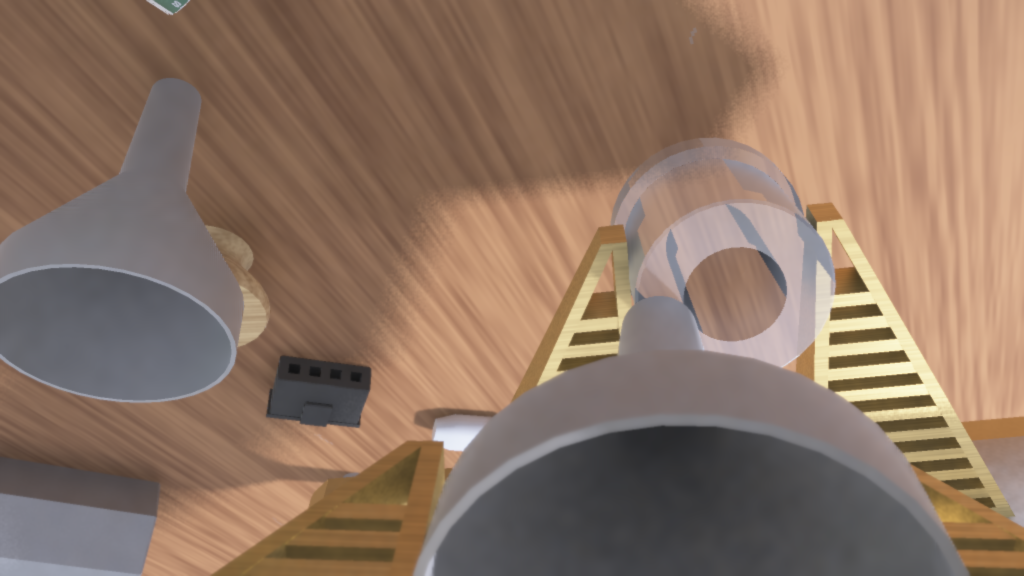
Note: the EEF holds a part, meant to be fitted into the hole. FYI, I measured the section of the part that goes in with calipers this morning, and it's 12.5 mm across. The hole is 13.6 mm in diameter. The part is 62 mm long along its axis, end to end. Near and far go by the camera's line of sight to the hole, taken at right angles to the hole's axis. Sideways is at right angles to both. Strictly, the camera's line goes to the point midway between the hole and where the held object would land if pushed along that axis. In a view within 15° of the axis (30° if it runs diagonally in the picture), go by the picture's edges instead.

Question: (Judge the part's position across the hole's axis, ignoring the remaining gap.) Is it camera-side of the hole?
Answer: No.
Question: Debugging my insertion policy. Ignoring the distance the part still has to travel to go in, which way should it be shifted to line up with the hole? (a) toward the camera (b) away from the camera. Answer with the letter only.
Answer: a
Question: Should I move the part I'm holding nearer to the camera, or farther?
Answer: I should move it nearer.
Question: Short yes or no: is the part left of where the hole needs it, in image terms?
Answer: Yes
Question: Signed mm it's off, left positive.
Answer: 11.0 mm
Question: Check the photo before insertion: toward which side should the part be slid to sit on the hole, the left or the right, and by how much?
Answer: The right, 11.0 mm
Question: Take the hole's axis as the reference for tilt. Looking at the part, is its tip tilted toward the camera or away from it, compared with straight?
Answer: away
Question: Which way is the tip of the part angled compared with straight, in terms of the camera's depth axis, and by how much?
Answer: Away from the camera, 4°
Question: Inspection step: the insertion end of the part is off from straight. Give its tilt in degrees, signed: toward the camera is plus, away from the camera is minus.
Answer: -4°
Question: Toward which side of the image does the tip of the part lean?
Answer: Right
